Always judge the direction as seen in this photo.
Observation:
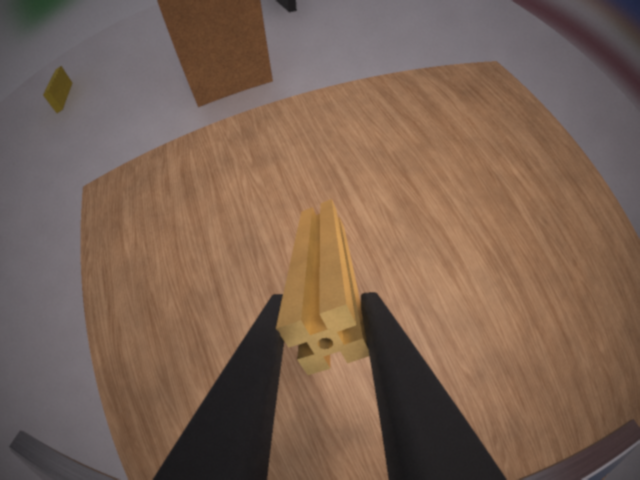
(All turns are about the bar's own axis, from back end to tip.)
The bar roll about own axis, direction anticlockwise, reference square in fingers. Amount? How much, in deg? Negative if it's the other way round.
22.5
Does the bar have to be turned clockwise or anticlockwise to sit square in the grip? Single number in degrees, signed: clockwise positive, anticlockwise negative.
22.5
